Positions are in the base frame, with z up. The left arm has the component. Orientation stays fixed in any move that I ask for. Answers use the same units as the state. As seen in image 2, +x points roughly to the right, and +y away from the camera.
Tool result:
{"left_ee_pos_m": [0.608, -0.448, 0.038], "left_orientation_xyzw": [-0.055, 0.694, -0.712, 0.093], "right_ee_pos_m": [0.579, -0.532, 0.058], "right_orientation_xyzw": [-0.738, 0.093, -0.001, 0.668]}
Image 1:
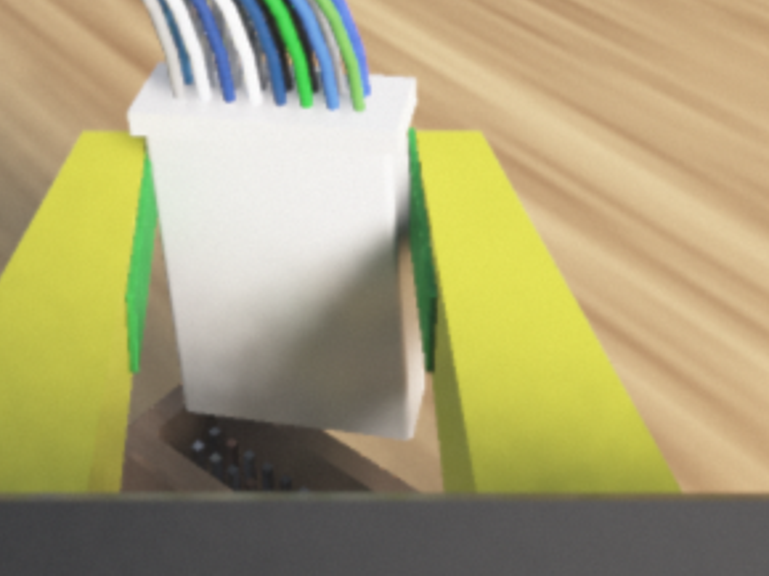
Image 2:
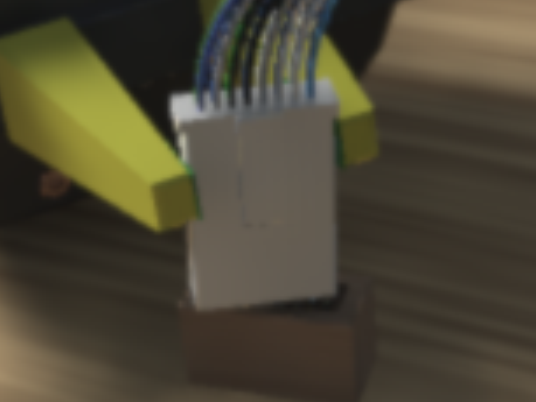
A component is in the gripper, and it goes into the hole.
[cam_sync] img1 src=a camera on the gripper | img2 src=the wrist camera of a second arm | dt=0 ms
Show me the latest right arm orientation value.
[-0.738, 0.093, -0.001, 0.668]

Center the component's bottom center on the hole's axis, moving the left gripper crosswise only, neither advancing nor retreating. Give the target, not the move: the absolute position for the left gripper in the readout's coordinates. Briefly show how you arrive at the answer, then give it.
Now at [0.608, -0.448, 0.038]
Move by [0.002, 0.004, 0.000]
x: 0.608 + 0.002 = 0.610
y: -0.448 + 0.004 = -0.444
z: 0.038 + 0.000 = 0.038
So: [0.610, -0.444, 0.038]
